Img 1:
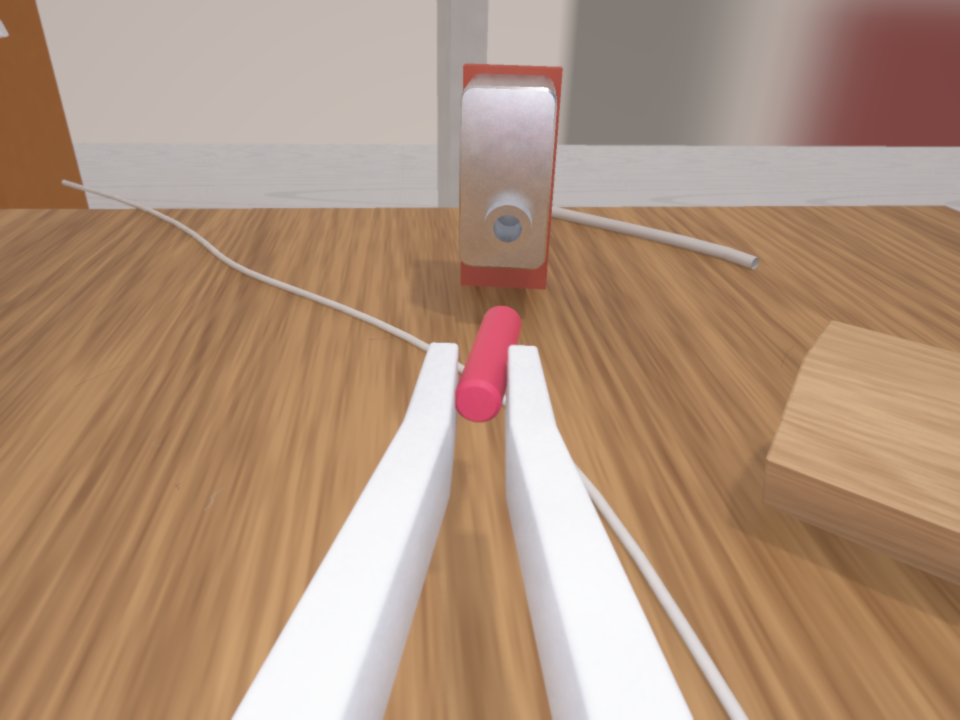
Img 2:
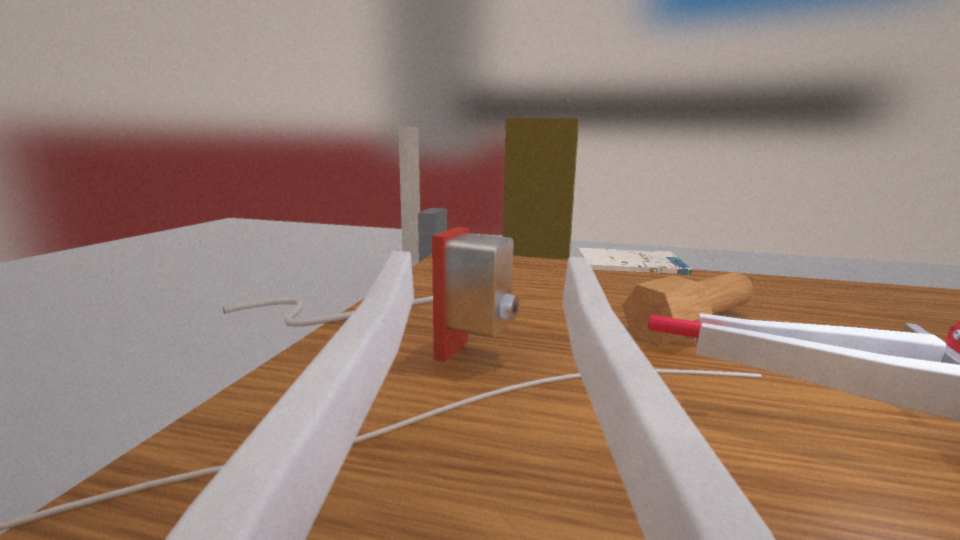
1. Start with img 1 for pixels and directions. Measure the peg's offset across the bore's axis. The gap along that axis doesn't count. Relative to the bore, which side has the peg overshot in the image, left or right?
Right
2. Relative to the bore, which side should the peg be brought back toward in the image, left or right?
Left
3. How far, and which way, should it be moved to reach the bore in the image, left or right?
1.6 mm left
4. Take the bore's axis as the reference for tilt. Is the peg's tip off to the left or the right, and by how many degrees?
The right, 5°
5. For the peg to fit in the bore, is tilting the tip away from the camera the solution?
No
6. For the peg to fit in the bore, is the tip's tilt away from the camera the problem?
Yes
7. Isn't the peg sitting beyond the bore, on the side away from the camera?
No
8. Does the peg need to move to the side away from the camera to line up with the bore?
Yes
